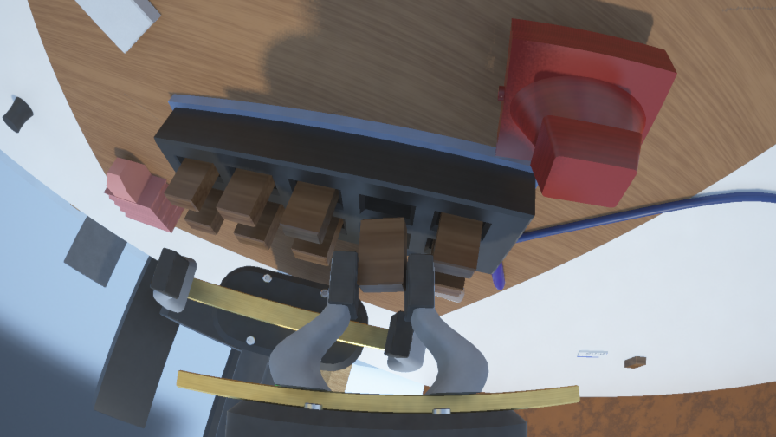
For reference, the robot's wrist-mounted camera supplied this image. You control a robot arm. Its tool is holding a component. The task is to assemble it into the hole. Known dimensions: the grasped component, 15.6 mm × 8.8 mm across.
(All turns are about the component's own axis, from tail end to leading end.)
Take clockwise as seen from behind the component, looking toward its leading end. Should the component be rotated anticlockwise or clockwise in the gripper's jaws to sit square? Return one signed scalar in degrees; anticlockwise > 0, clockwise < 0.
-11.2
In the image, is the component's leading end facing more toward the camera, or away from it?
away
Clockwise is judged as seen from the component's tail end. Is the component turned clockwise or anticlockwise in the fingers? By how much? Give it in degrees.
11.2° anticlockwise
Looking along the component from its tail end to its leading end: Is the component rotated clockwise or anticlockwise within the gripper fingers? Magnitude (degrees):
11.2° anticlockwise
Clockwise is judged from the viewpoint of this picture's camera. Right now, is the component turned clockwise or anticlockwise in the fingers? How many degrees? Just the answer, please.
11.2° anticlockwise
